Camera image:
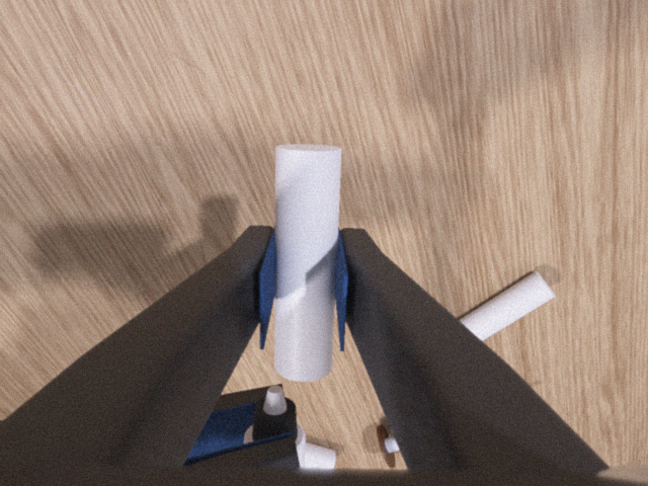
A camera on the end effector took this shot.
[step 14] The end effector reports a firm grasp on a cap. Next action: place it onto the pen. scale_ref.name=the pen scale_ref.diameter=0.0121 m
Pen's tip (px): [275, 389]
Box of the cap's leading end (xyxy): [274, 351, 332, 382]
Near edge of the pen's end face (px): [275, 393]
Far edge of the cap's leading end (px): [302, 351]
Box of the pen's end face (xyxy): [268, 385, 282, 393]
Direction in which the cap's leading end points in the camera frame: [-0.03, 0.96, 0.29]
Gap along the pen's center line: 6.2 mm
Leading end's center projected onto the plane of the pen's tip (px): [302, 387]
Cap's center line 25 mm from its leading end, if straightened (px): [305, 275]

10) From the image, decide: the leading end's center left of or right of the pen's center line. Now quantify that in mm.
7.2 mm right

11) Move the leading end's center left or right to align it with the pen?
Left
